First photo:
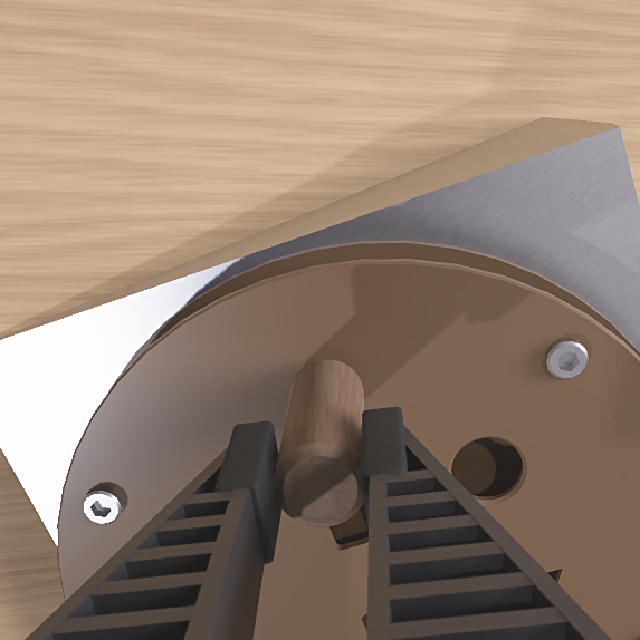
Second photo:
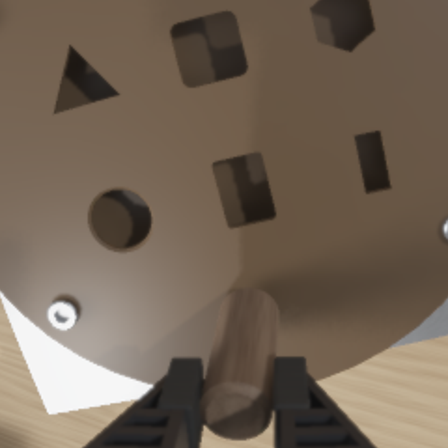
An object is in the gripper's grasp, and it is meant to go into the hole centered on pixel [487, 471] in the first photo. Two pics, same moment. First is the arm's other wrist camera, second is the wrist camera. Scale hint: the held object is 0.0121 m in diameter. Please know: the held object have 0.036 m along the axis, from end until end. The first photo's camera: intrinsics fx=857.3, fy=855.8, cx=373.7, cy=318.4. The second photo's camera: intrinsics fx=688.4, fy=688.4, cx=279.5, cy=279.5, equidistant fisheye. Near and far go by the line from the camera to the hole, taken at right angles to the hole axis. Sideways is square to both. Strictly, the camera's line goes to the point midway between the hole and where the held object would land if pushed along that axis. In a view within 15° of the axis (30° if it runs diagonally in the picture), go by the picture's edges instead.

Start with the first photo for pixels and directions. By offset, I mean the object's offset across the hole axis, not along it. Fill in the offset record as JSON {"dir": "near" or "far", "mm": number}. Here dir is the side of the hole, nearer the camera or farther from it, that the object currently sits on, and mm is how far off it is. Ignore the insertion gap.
{"dir": "near", "mm": 18.8}
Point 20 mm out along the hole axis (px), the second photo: (96, 253)
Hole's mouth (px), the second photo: (120, 220)
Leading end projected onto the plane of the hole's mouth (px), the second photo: (250, 308)
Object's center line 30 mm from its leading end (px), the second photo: (237, 396)

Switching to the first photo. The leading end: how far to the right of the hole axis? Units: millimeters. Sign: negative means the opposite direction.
-26.2

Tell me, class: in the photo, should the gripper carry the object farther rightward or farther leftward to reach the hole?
It should carry it farther rightward.
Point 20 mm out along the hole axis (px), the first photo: (504, 537)
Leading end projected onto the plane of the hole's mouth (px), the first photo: (327, 387)
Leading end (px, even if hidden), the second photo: (249, 311)
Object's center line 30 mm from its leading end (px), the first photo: (321, 470)

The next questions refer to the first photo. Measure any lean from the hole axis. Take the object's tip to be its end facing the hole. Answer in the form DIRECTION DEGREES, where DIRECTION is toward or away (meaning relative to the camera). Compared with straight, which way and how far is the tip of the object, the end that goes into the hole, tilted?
away 4
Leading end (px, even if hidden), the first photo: (327, 391)
